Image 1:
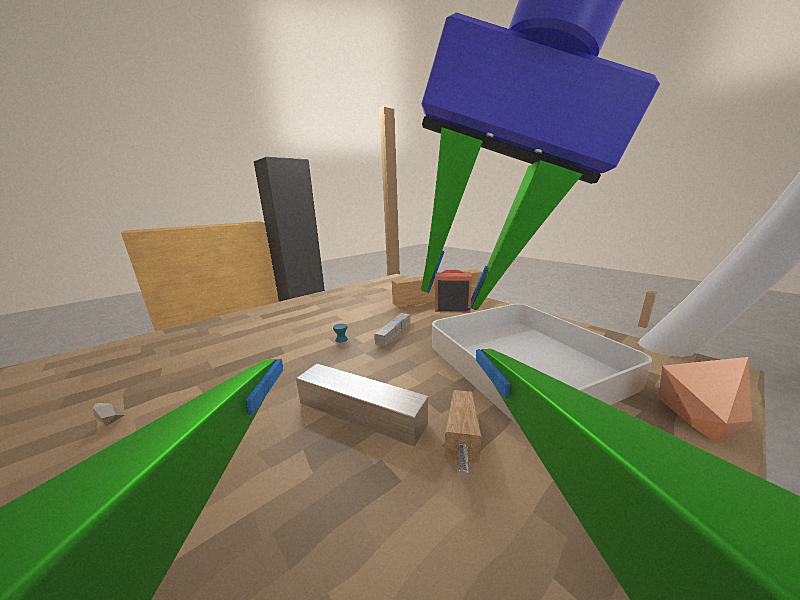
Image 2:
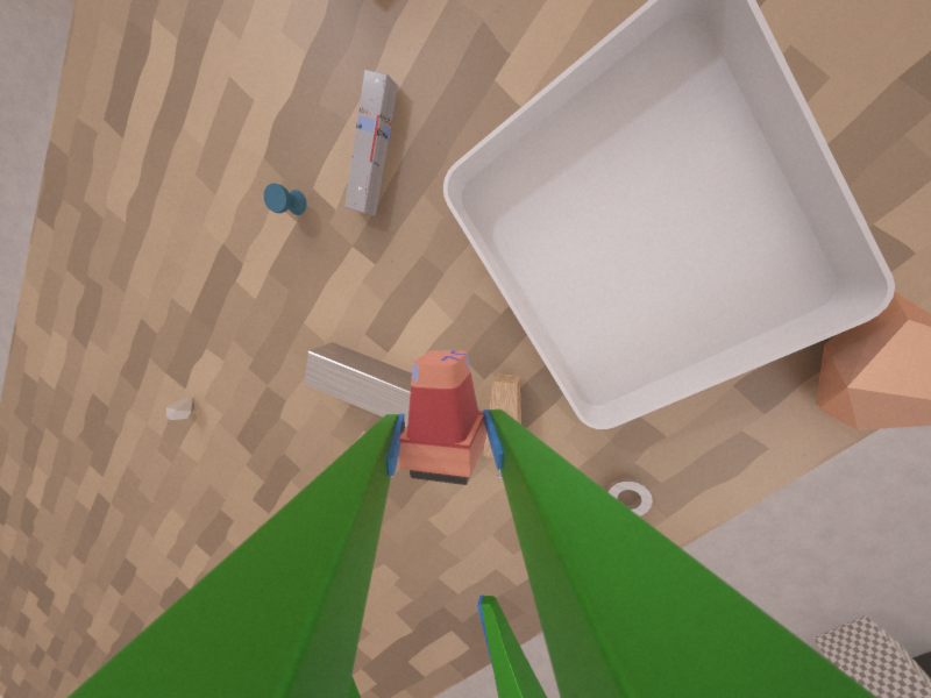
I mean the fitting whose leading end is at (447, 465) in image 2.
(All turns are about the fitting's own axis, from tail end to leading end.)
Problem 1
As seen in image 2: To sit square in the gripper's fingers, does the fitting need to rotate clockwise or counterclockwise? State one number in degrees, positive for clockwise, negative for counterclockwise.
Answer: -19
